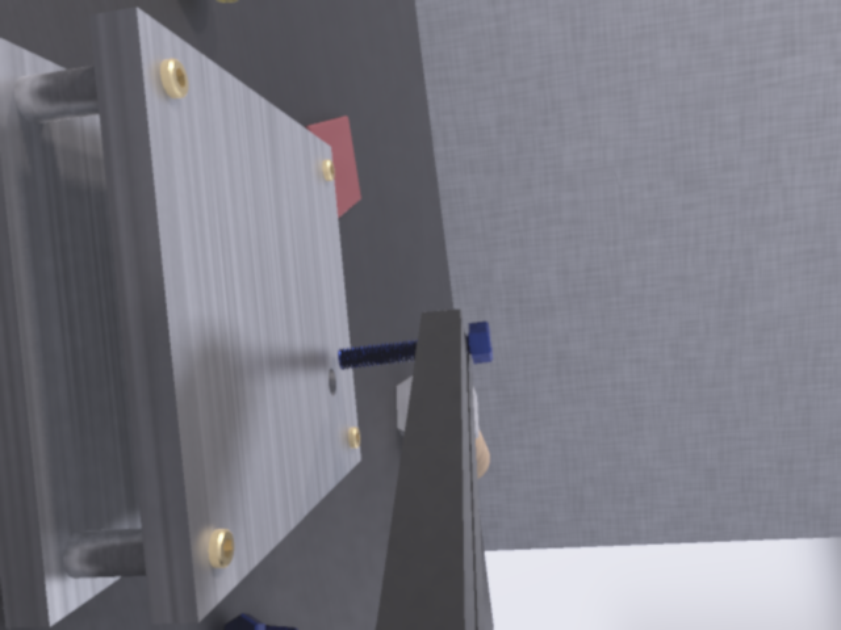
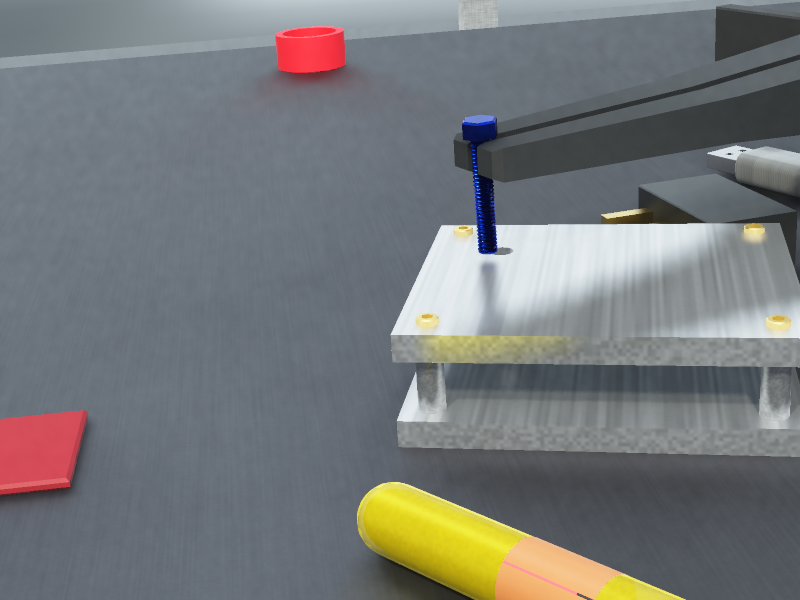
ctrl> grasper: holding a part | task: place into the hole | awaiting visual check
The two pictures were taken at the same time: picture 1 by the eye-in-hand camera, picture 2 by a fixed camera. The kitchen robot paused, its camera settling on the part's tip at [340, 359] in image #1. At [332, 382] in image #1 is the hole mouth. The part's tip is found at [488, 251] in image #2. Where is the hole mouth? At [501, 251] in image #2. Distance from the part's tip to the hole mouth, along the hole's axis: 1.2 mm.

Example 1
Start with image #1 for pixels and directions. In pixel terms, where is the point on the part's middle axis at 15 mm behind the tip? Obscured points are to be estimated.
[423, 349]
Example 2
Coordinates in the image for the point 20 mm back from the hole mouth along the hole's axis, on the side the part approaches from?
[445, 373]
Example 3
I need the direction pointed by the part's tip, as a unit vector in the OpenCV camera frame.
[-0.98, 0.12, 0.13]
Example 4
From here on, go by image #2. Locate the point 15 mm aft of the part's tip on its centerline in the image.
[483, 178]
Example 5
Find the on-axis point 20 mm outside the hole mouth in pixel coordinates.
[497, 153]
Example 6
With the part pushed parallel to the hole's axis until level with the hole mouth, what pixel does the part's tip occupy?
[488, 257]
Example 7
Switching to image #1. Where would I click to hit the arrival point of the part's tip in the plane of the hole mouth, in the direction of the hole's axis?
[333, 359]
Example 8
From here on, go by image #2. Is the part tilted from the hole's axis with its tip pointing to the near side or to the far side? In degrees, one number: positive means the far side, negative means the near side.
2
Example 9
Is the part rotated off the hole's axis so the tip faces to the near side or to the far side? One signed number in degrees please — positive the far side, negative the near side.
2
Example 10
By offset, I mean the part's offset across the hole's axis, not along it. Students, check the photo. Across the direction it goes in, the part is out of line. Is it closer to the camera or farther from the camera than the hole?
Closer
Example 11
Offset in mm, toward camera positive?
3.4 mm
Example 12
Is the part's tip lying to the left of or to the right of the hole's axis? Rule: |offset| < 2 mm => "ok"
Left
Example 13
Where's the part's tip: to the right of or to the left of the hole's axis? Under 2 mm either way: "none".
Left
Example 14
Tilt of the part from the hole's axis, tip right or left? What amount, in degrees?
1° right
